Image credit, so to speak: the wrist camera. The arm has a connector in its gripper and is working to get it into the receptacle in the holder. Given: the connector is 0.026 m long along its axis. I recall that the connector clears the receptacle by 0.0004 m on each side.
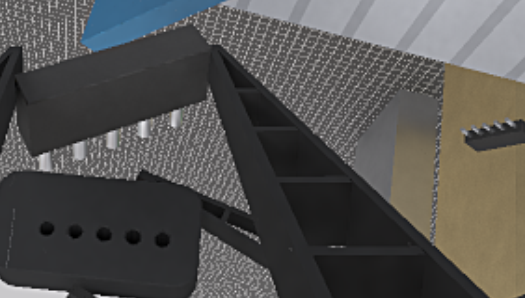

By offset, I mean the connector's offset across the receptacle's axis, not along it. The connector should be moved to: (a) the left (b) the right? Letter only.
a
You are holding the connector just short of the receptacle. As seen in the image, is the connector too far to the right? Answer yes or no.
Yes
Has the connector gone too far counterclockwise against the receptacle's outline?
Yes
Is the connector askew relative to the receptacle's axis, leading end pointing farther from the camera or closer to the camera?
Closer
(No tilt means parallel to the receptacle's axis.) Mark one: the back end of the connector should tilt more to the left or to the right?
left
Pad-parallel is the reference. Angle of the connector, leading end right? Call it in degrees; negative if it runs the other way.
-2
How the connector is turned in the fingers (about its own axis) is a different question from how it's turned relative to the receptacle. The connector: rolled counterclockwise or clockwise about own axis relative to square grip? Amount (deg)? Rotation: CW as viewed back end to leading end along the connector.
Counterclockwise, 24 deg
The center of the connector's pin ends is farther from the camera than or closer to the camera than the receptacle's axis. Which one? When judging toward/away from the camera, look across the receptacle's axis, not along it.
Farther
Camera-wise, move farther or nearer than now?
Nearer
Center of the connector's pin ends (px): [112, 143]
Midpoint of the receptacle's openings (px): [103, 233]
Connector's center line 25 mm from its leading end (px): [115, 63]
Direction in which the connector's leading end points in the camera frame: [-0.02, 0.75, 0.66]
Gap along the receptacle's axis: 46 mm
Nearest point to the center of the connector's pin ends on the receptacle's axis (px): [90, 162]
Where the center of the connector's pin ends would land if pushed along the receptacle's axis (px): [122, 217]
